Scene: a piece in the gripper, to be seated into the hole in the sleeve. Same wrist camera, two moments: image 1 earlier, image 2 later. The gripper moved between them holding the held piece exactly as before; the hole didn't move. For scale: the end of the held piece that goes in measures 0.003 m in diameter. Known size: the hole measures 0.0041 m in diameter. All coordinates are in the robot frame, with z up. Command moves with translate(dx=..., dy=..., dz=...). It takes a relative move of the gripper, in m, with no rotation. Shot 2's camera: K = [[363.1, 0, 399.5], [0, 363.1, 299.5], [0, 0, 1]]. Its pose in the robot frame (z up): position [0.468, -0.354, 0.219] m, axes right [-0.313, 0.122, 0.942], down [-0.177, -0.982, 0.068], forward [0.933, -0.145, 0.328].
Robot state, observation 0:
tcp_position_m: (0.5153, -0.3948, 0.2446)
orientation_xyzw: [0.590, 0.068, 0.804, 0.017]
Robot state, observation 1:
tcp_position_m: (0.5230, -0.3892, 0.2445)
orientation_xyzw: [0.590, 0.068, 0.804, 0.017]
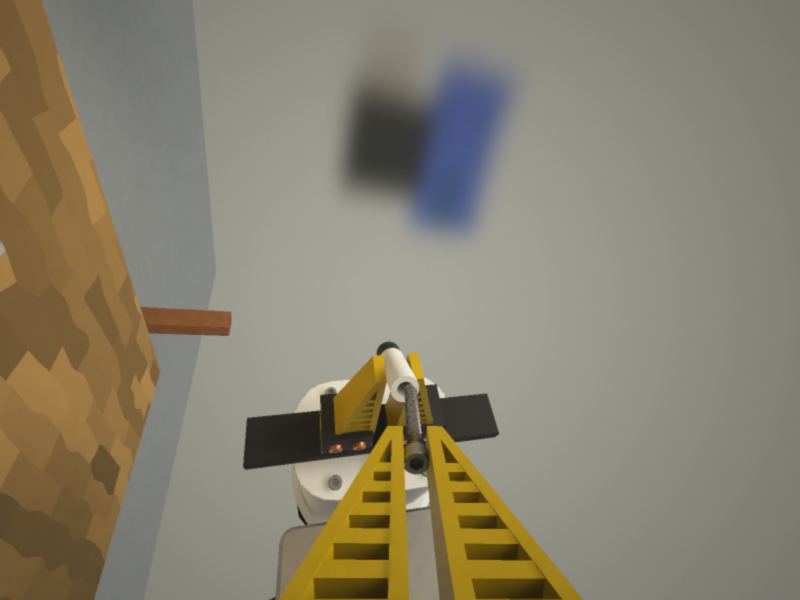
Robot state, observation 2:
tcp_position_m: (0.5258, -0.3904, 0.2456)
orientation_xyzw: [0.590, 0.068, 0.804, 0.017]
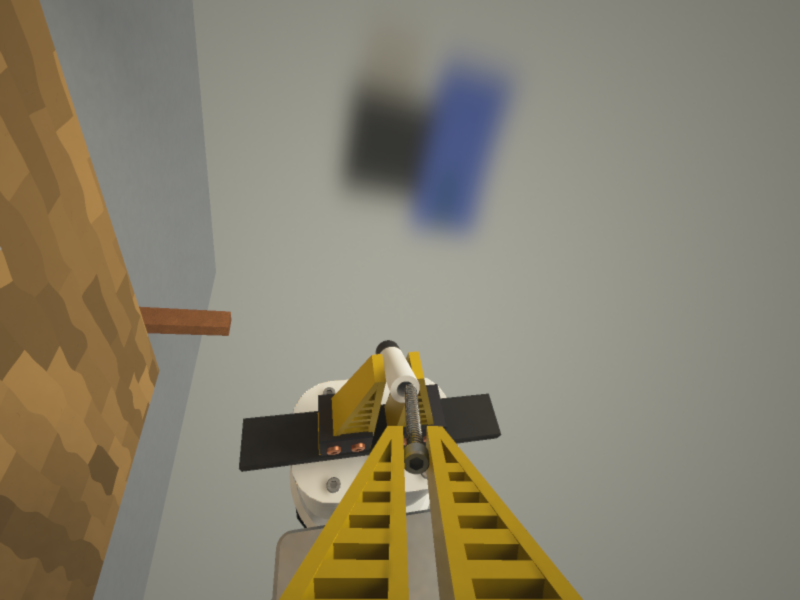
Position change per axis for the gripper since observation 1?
(0.0028, -0.0012, 0.0011)

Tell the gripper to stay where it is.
translate(dx=0.0000, dy=0.0000, dz=0.0000)

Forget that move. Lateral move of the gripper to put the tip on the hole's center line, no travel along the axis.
translate(dx=0.0001, dy=-0.0002, dz=-0.0012)
